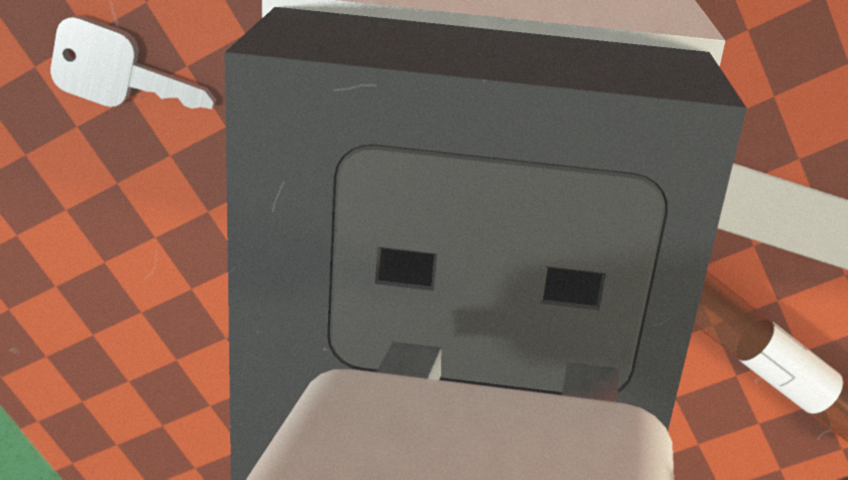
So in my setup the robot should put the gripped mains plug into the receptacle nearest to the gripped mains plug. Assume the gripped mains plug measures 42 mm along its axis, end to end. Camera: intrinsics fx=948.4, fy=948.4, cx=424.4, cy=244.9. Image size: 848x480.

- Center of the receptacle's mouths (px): [488, 278]
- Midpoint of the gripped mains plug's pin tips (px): [503, 366]
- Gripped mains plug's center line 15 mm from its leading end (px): [484, 431]
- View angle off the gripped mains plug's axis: 30°
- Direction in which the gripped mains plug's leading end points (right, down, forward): [0.22, -0.36, 0.91]
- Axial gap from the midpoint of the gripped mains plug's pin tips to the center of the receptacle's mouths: 10.0 mm
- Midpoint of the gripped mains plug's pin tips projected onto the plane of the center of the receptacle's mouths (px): [504, 325]
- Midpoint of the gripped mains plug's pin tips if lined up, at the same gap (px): [485, 317]
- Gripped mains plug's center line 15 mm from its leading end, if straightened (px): [500, 441]
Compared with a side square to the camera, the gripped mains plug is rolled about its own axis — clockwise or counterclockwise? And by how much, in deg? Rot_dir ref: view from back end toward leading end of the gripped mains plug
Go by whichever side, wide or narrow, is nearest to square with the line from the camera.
12° counterclockwise
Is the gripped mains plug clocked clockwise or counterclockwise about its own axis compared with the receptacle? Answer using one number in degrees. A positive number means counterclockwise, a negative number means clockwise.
4
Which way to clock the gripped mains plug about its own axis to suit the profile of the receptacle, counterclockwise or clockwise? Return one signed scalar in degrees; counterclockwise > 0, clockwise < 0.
-4
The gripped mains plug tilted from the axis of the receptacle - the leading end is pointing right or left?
Right
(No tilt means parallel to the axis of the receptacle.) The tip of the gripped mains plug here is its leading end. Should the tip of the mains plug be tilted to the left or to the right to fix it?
The tip should be tilted to the left.
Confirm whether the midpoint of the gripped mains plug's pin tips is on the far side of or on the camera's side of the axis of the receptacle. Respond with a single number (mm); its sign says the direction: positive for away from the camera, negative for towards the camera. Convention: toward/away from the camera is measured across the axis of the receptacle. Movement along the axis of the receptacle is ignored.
7.0
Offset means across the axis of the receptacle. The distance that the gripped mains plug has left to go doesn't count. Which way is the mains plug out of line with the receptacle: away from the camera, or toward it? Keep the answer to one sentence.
It is out of line away from the camera.
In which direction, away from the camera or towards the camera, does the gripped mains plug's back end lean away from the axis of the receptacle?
Towards
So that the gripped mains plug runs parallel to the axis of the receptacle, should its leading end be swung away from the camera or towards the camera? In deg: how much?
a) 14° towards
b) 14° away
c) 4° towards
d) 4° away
c
